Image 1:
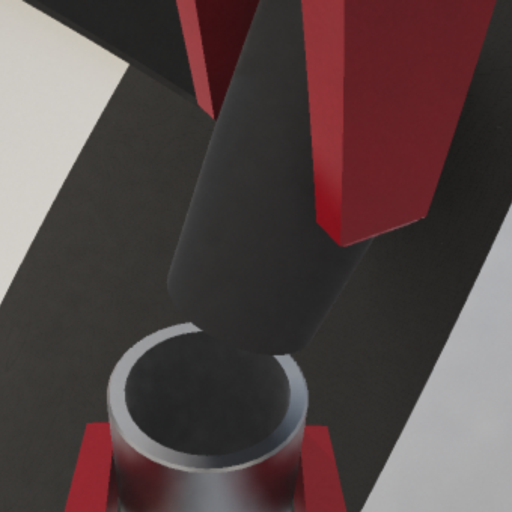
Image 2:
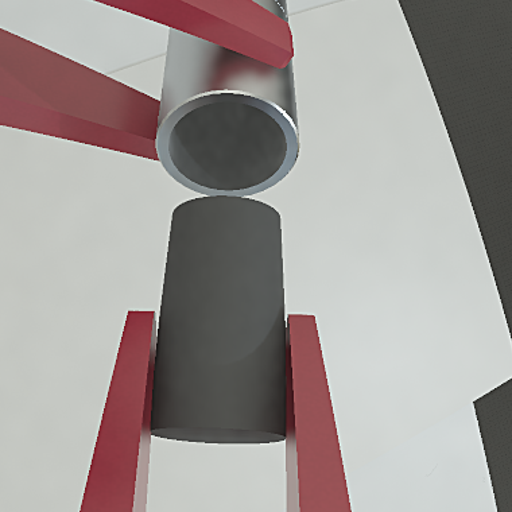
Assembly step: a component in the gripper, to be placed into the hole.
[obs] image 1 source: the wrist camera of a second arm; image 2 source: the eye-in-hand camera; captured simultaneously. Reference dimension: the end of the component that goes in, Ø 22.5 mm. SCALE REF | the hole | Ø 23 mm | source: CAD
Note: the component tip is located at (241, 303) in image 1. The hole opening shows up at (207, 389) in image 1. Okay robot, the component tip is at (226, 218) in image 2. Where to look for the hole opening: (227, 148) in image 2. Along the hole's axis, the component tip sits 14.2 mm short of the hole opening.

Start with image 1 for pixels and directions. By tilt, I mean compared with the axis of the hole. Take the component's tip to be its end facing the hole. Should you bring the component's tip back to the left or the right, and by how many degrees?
The right, 19°
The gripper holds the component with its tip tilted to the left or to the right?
The tip is tilted to the left.
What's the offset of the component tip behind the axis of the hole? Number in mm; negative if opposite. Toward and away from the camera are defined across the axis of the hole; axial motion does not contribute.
2.4
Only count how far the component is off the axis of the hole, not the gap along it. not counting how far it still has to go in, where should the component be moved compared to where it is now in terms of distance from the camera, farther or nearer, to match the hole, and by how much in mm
nearer, 2.4 mm
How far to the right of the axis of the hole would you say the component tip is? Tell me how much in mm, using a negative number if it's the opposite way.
4.2
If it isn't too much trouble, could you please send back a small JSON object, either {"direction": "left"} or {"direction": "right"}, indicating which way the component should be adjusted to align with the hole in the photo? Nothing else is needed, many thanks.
{"direction": "left"}
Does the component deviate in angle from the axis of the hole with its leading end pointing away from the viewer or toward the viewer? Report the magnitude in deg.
Toward, 9°
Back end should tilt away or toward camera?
toward
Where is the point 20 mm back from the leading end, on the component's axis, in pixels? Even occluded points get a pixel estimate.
(302, 170)
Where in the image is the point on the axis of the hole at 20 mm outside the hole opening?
(208, 280)
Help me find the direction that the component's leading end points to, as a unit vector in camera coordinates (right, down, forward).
[-0.33, 0.69, 0.64]
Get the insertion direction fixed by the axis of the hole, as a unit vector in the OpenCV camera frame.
[0.00, 0.62, 0.78]
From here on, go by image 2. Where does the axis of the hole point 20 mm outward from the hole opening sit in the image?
(226, 223)
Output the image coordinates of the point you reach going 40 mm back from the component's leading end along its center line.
(217, 434)
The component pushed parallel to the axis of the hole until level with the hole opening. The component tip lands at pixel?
(227, 166)
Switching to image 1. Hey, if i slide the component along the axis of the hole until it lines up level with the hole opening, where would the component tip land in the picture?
(238, 377)
